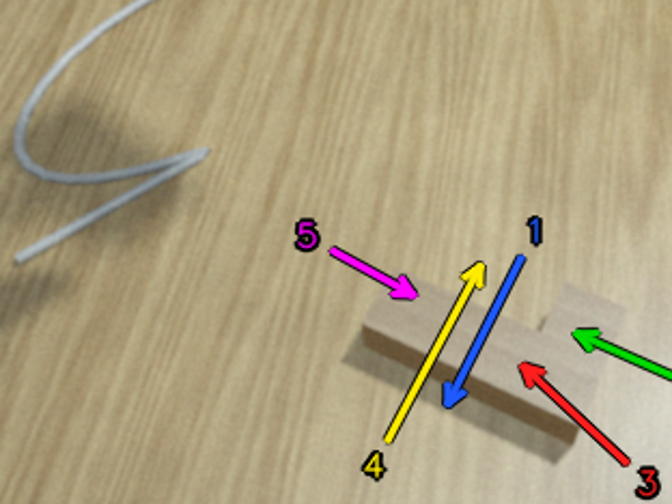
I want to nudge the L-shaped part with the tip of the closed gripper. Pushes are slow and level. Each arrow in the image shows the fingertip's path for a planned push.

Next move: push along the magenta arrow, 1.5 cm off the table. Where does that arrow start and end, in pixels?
From [333, 251] to [412, 294]

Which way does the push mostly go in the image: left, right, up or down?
right

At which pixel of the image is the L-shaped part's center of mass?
[503, 349]

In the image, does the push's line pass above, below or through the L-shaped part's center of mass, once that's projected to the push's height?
Through it

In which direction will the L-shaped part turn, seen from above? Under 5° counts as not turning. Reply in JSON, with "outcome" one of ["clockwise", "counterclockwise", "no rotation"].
{"outcome": "no rotation"}
